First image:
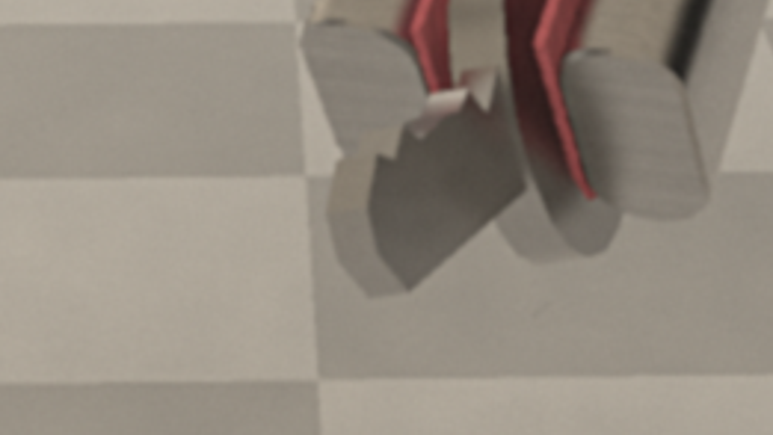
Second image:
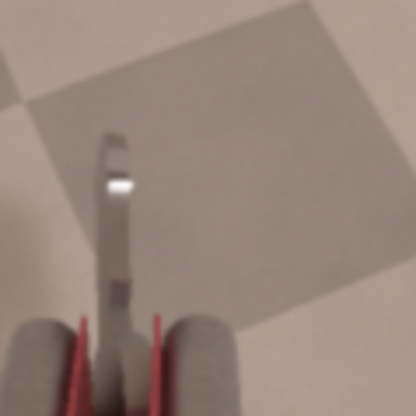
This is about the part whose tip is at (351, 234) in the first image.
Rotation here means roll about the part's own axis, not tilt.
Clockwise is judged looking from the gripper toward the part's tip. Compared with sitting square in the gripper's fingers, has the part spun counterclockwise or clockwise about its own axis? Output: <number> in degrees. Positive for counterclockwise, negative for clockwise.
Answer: -15.4
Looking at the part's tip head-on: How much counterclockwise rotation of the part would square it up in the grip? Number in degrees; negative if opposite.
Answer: -15.4
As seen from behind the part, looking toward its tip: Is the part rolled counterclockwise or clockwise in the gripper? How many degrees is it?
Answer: Clockwise, 15.4°
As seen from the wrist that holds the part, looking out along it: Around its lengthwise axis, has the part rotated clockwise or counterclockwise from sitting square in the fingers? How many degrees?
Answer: Clockwise, 15.4°
